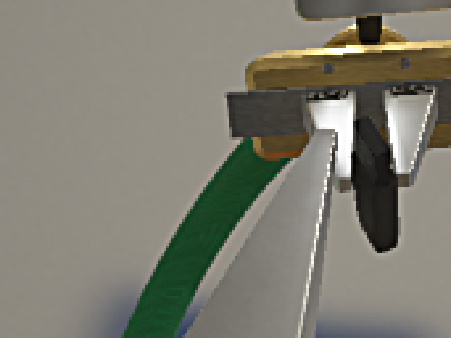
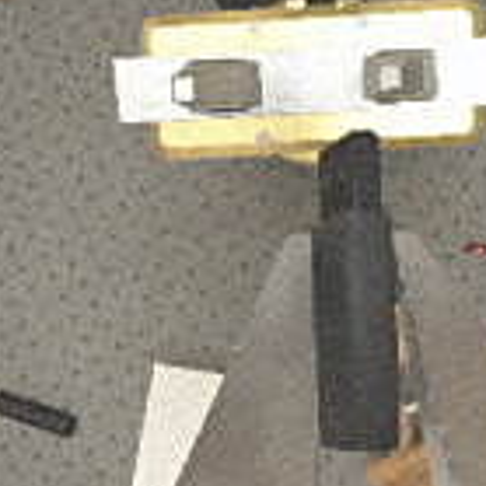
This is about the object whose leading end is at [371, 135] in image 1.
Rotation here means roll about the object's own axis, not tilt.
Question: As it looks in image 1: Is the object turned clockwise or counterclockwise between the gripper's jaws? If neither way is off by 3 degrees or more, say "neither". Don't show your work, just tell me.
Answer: Counterclockwise
